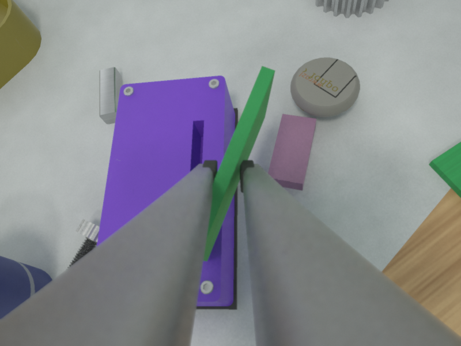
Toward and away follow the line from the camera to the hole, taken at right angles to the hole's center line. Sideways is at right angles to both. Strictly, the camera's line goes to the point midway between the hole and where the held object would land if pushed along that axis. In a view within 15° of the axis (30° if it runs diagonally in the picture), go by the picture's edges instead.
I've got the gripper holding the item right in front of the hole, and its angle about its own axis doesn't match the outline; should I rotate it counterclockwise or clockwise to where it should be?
Rotate it 21.7° counterclockwise.

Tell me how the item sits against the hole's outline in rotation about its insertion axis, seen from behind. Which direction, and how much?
Clockwise, 21.7 degrees

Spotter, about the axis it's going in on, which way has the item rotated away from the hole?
Clockwise

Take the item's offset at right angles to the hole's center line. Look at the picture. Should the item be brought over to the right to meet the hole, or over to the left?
left

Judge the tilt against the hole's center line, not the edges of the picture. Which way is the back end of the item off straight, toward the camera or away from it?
Toward the camera, by 11.9°.

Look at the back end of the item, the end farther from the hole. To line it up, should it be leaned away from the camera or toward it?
Away

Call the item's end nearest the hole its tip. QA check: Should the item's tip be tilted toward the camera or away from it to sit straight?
The tip should be tilted 11.9° toward the camera.

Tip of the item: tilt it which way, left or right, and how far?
3.4° to the right

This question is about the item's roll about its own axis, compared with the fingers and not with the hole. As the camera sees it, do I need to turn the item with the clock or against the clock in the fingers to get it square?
against

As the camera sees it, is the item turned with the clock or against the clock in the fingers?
with

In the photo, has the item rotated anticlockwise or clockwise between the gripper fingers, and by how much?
It has rotated 21.7° clockwise between the fingers.

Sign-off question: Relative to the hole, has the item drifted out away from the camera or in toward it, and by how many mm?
In toward the camera, 9.2 mm
